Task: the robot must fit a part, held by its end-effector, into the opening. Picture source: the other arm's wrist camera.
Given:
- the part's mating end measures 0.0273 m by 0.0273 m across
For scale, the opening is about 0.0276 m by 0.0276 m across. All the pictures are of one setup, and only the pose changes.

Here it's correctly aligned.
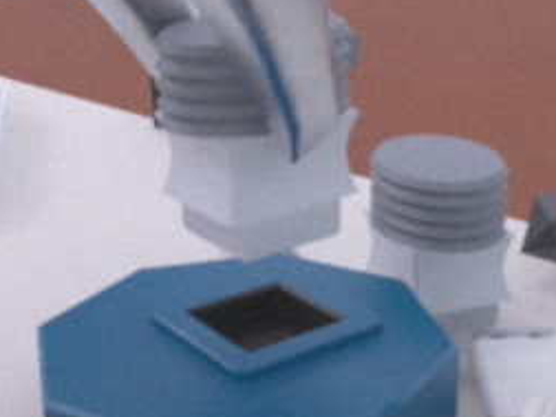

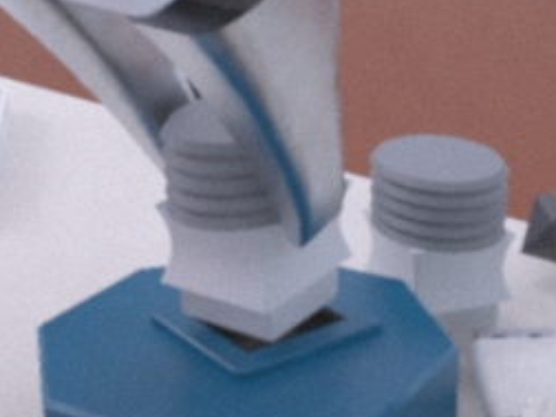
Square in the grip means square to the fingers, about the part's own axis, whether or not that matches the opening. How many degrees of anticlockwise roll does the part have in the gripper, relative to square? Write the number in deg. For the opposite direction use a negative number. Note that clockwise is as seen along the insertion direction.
15

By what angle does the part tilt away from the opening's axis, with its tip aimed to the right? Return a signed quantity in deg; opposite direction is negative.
0

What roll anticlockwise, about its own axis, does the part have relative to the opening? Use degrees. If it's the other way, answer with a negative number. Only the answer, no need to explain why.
19

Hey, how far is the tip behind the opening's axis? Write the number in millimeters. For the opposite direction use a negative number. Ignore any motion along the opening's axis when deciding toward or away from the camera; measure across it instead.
-2.0

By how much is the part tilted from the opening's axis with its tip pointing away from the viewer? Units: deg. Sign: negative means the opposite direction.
2
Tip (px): (260, 306)
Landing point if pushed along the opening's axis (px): (261, 318)

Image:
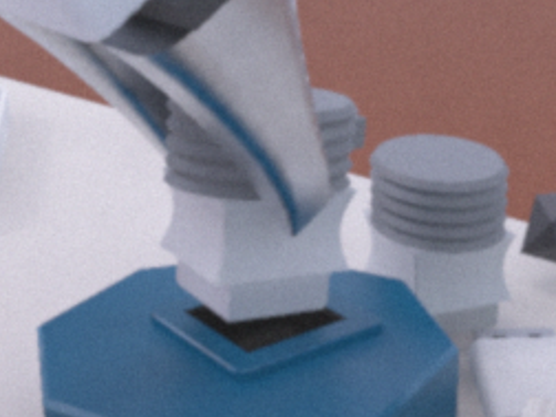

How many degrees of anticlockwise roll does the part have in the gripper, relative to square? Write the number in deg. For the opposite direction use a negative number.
-5

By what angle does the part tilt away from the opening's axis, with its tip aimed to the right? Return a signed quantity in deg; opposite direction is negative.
-6

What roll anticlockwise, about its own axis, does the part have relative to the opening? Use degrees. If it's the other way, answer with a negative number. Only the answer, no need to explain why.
-5

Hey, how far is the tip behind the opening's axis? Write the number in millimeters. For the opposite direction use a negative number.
0.6

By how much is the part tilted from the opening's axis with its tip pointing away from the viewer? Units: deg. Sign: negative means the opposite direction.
-4
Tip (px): (250, 296)
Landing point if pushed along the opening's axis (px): (250, 314)

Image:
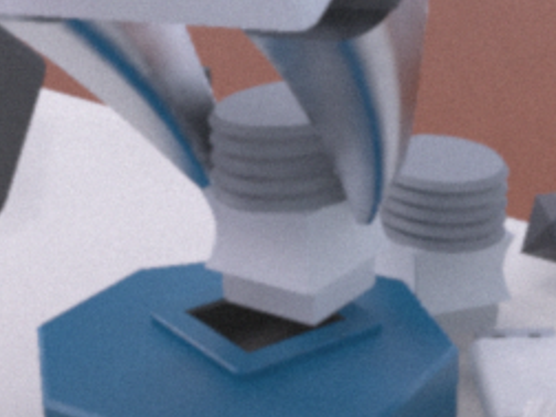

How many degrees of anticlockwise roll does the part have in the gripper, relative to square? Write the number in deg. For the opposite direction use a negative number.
-3

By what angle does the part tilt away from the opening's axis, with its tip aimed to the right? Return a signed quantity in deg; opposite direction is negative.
0

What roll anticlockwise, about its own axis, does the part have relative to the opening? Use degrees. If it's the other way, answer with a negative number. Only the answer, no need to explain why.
19

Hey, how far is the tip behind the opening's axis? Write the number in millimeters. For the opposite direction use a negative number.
5.4

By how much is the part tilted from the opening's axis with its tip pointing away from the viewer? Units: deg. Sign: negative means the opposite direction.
0
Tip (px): (300, 293)
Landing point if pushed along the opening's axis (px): (300, 304)
